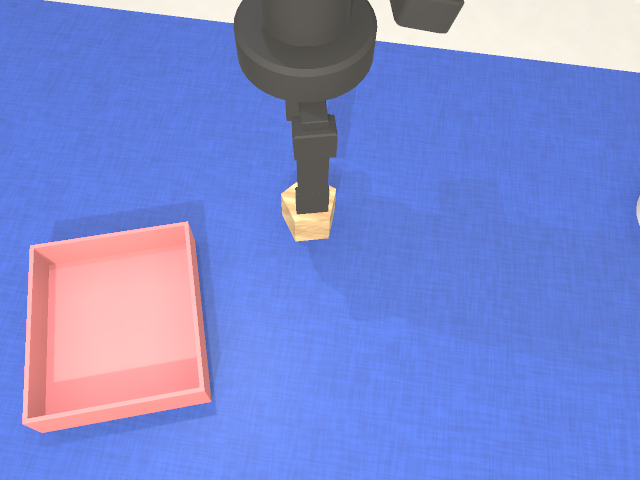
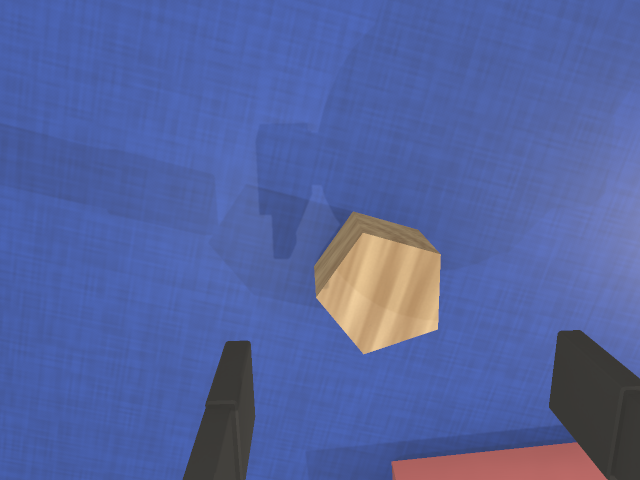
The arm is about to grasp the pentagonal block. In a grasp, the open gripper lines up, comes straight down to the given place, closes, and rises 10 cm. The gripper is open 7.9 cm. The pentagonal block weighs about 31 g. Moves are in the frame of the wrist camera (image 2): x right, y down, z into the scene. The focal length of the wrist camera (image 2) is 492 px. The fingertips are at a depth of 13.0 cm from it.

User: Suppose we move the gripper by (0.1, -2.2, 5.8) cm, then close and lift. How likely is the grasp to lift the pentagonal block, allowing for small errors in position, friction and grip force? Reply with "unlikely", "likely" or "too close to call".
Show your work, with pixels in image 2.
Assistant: Open fingertips: (276, 279) and (482, 273)
Their height above the table: 2.4 cm
Way in: clear.
The fingers overlap it by 1.1 cm from their tips.
Width at the pads: 4.4 cm
Once gripped, the pads press on it head-on.
Weight: about 31 g
Center of mass: (377, 278), 0.3 cm horizontally from the middle of where it's gripped
The pads can hold that.
Answer: likely
